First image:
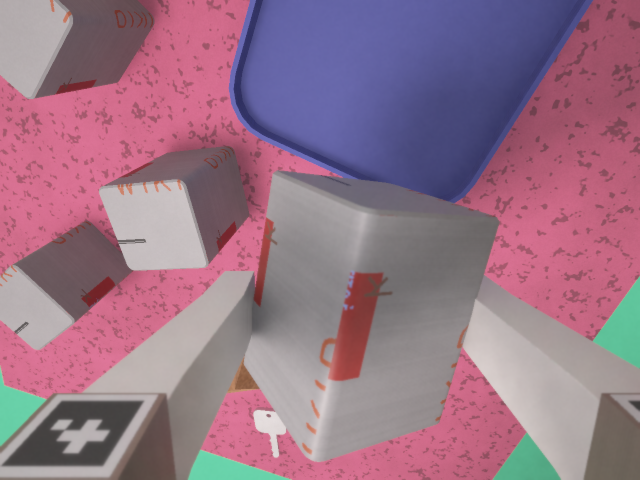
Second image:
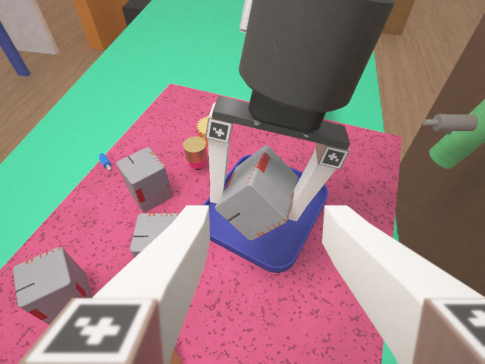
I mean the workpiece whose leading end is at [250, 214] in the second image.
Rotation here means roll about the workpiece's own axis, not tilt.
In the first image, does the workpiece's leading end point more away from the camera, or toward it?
away

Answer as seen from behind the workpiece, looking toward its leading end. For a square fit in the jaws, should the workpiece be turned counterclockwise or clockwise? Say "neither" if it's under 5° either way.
clockwise

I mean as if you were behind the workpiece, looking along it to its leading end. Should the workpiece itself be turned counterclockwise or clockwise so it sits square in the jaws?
clockwise
